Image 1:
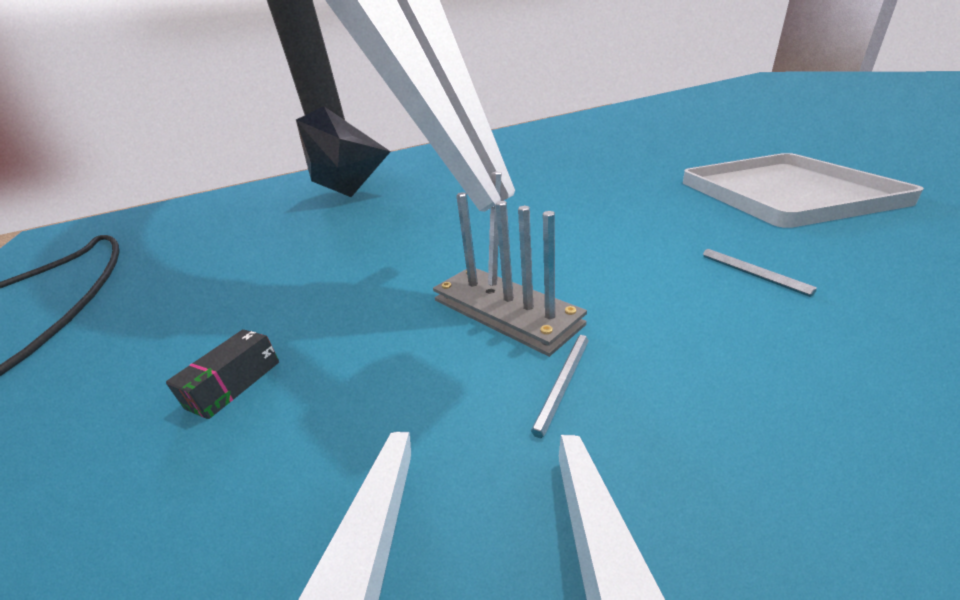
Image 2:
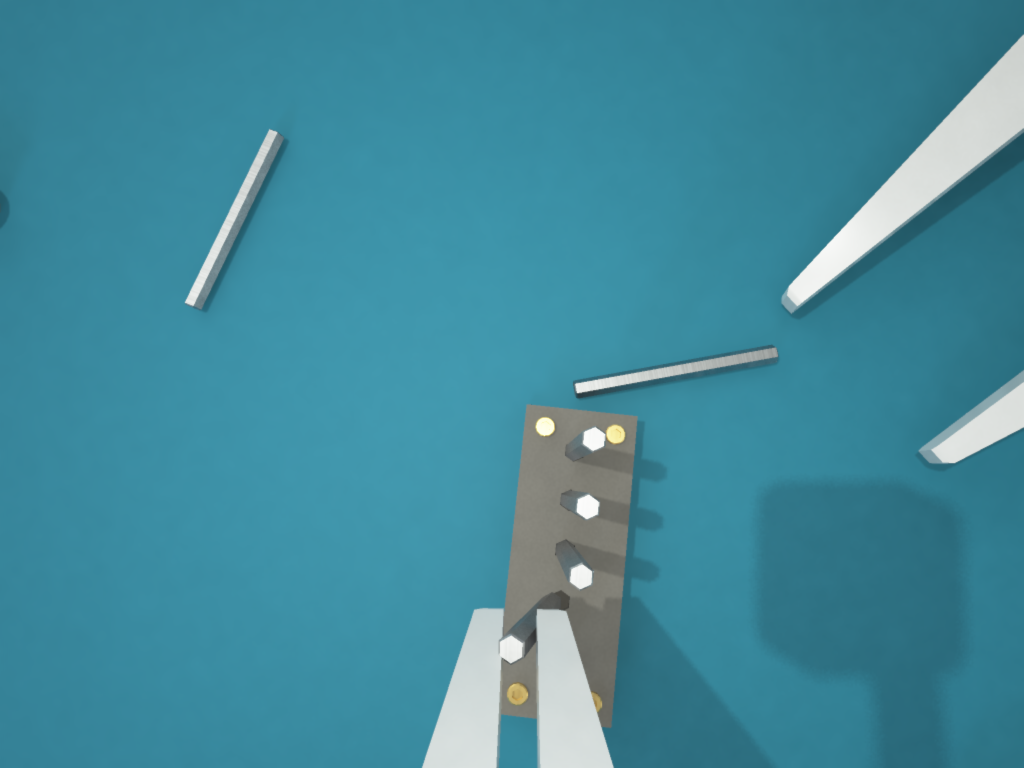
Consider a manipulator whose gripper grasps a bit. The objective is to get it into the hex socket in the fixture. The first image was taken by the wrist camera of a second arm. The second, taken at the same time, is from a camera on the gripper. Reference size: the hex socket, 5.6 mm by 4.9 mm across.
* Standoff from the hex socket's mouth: 3.3 mm
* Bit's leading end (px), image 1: (492, 284)
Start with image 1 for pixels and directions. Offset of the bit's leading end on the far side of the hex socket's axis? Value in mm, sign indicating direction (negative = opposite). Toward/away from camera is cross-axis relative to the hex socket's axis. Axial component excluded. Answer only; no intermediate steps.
1.5
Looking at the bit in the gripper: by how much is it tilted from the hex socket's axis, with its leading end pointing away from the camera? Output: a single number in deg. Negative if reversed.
-6
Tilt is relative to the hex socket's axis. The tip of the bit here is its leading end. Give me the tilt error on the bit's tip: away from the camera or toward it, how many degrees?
Toward the camera, 6°
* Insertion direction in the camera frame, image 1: [0.10, 0.84, 0.53]
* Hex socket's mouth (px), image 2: (559, 601)
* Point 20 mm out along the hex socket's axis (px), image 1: (486, 257)
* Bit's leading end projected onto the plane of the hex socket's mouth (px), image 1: (493, 289)
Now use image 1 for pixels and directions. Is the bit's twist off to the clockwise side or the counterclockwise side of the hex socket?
counterclockwise
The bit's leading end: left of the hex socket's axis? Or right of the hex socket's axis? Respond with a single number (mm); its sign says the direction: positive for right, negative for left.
1.6
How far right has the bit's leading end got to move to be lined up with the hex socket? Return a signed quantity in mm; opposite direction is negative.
-1.6
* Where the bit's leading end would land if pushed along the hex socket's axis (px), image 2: (551, 600)
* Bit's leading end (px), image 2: (552, 602)
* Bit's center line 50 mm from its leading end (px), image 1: (496, 186)
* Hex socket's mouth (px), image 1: (490, 291)
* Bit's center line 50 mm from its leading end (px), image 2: (517, 641)
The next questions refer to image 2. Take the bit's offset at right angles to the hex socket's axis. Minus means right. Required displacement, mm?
-2.1 mm
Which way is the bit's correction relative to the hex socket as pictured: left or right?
Right
